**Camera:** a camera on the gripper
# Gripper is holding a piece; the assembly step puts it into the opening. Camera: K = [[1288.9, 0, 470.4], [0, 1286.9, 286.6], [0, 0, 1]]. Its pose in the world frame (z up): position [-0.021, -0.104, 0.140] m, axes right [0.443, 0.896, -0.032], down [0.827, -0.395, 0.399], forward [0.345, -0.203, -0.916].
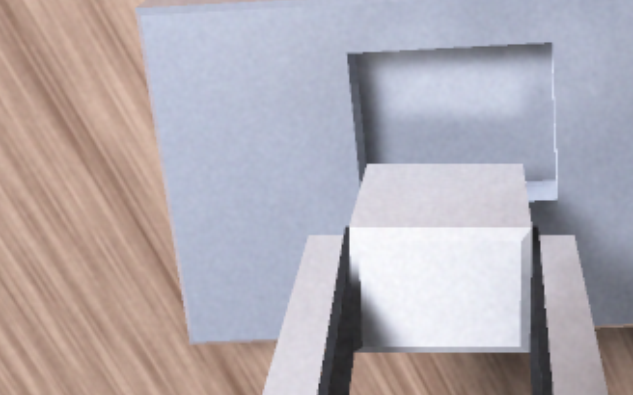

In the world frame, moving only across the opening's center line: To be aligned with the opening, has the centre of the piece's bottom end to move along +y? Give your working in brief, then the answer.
Move right ≈ -0.4 mm, along [0.57, 0.82, 0.00]
Move to the far side ≈ -9.0 mm, along [0.82, -0.57, 0.00]
y: -0.4 × 0.82 + -9.0 × -0.57 = 4.8 mm
So: yes
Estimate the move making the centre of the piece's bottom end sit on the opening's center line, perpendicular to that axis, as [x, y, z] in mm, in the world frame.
[-7.7, 4.8, 0.0]
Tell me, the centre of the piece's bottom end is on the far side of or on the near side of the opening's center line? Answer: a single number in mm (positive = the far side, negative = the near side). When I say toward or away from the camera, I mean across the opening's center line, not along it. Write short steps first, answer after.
Leading end at (445, 216), opening at (454, 128)
Gap along the axis ≈ 2.3 mm
Pushed straight in, it lands at (446, 209)
Its miss has a component of 81.4 px to the far side
Scale that way ≈ 9.02 px/mm
Offset = 81.4 / 9.02 = 9.0 mm
So: 9.0
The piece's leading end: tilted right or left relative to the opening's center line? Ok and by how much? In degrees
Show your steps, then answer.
Leading end at (445, 216)
20 mm back along its center line: (441, 282)
If it were straight, that would be at (434, 293)
The difference has a component of 5.2 px right
At about 11.02 px/mm, that's 5.2 / 11.02 = 0.5 mm
Its tail end leans asin(0.5 / 20) = 1° that way, so its leading end points left
So: 1° left
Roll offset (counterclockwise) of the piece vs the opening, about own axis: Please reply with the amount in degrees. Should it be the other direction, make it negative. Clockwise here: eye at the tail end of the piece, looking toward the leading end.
-3
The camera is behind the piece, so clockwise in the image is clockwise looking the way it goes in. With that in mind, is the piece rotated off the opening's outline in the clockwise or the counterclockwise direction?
It's rotated off in the clockwise direction.
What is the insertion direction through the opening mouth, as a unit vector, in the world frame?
[0.00, 0.00, -1.00]
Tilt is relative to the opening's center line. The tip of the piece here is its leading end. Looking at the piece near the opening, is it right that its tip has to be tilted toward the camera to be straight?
Yes
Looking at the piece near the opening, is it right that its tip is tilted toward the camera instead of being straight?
No
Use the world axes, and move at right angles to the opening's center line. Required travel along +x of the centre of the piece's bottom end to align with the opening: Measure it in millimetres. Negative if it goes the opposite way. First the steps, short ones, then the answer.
Move right ≈ -0.4 mm, along [0.57, 0.82, 0.00]
Move to the far side ≈ -9.0 mm, along [0.82, -0.57, 0.00]
x: -0.4 × 0.57 + -9.0 × 0.82 = -7.6 mm
So: -7.6
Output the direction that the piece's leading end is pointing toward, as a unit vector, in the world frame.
[0.04, -0.05, -1.00]
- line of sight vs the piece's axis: 17°
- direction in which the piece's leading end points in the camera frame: [0.00, -0.35, 0.94]
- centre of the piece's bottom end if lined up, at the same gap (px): (453, 134)
